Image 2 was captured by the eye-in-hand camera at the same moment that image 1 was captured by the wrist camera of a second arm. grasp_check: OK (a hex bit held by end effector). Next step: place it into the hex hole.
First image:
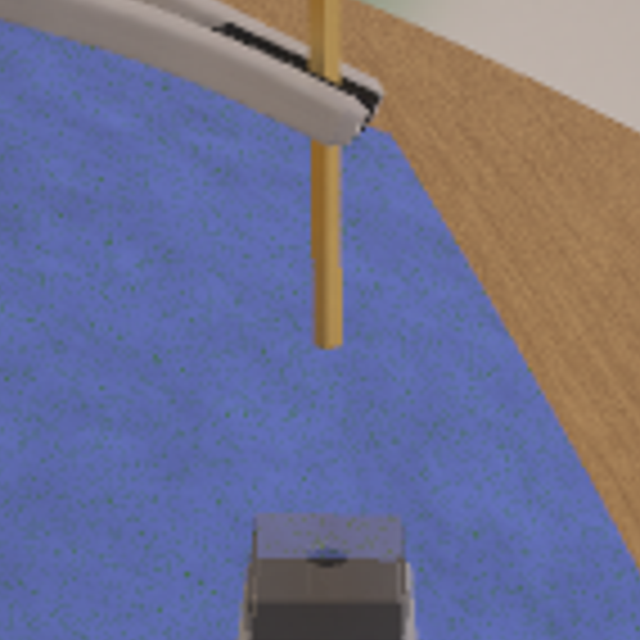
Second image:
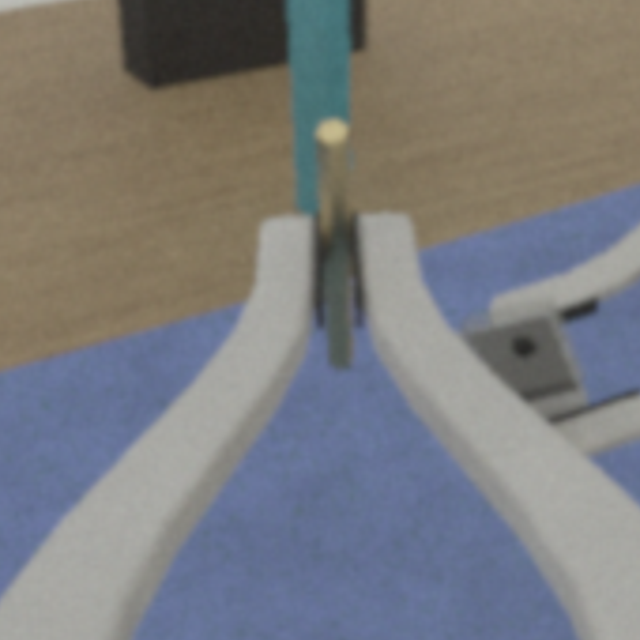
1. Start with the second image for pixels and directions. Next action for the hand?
Move the hex bit 32.0 mm right and 14.0 mm away from the camera. Then guide it straight in.
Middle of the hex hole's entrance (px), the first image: (327, 555)
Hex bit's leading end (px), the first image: (327, 344)
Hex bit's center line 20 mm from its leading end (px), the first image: (326, 202)
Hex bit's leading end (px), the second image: (340, 360)
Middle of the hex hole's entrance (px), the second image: (524, 346)
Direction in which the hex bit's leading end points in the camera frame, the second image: [0.00, 0.60, 0.80]
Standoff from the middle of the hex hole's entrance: 11.5 mm
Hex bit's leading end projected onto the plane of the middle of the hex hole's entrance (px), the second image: (341, 391)
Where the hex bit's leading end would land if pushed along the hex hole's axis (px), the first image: (327, 420)
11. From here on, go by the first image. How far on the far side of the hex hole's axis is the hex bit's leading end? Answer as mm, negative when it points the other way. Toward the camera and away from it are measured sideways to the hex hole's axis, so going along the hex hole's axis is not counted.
34.9
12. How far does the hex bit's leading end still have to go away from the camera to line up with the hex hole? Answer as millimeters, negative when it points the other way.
-34.9
